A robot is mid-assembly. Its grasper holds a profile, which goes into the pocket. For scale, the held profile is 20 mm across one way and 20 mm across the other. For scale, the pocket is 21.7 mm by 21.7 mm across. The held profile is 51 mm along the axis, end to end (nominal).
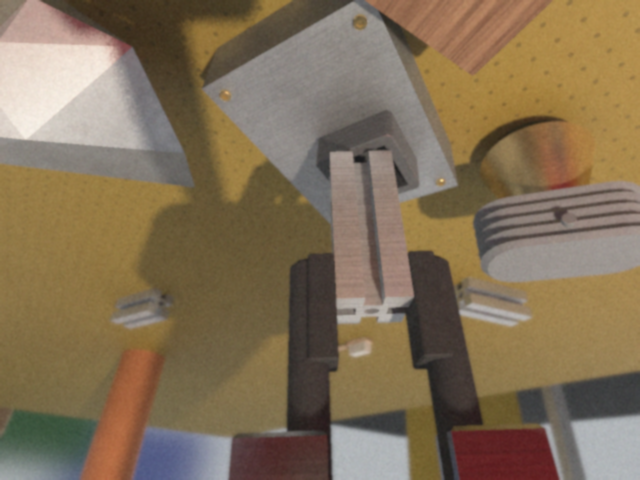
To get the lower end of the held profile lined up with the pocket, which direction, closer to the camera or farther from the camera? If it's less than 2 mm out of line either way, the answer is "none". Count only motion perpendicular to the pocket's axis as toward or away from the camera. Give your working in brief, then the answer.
Tip at (358, 171), pocket at (368, 175)
Gap along the axis ≈ 2.2 mm
Pushed straight in, it lands at (358, 166)
Its miss has a component of 9.2 px closer to the camera
Scale that way ≈ 1.96 px/mm
Offset = 9.2 / 1.96 = 4.7 mm
So: Farther
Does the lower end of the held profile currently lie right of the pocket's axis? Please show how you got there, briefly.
Tip at (358, 171), pocket at (368, 175)
Gap along the axis ≈ 2.2 mm
Pushed straight in, it lands at (358, 166)
Its miss has a component of 10.2 px left
Scale that way ≈ 2.84 px/mm
Offset = 10.2 / 2.84 = 3.6 mm
So: No
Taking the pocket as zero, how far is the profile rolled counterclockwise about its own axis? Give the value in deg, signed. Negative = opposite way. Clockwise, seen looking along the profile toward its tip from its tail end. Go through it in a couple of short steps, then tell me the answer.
Across its tip, its midline runs from (329, 172) to (387, 170)
Matched to the pocket, that would run from (333, 181) to (385, 160)
So it's rolled about 30° clockwise
So: -30
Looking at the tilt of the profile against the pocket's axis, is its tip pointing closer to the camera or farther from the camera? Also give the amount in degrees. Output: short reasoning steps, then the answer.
Tip at (358, 171)
50 mm back along its center line: (371, 308)
If it were straight, that would be at (356, 305)
The difference has a component of 3.9 px farther from the camera
At about 1.47 px/mm, that's 3.9 / 1.47 = 2.7 mm
Its tail end leans asin(2.7 / 50) = 3° that way, so its tip points closer to the camera
So: Closer, 3°
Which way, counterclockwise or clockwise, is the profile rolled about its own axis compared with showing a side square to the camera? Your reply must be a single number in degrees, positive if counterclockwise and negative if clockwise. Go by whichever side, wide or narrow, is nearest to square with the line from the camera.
-7
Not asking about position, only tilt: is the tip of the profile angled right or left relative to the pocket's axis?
Left
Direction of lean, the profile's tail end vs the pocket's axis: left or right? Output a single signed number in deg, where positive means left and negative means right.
-5
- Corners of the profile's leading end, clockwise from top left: (329, 151), (391, 150), (383, 188), (329, 190)
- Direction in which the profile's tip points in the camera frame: [-0.03, -0.86, 0.52]
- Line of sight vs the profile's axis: 50°
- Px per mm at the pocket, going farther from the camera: 1.9
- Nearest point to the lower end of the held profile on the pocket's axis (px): (368, 180)
